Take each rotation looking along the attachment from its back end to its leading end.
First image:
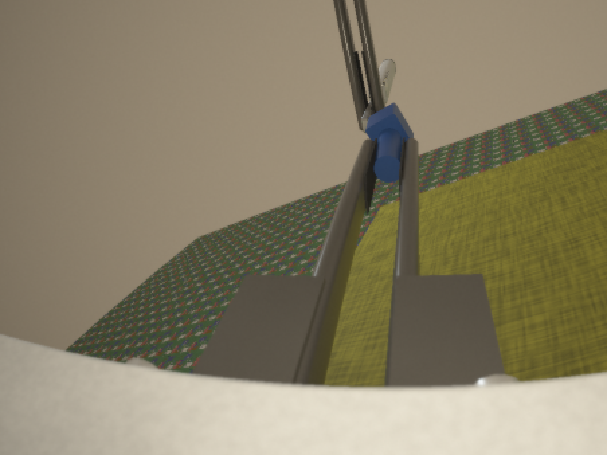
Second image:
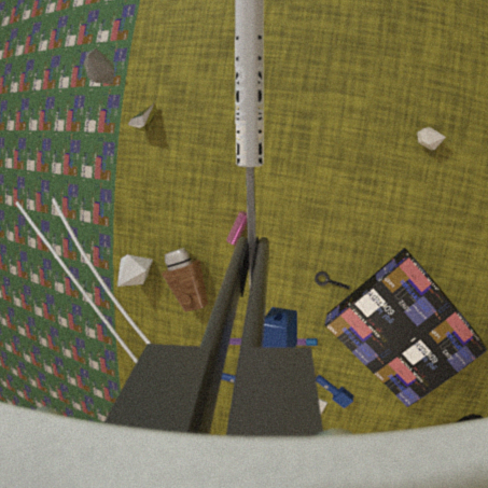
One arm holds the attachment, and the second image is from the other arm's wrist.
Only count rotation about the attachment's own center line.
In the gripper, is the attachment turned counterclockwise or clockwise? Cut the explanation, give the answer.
counterclockwise

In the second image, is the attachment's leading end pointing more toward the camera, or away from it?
toward

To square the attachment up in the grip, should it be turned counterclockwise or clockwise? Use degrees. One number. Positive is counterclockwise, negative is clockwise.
-28

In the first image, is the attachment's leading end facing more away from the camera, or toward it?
away
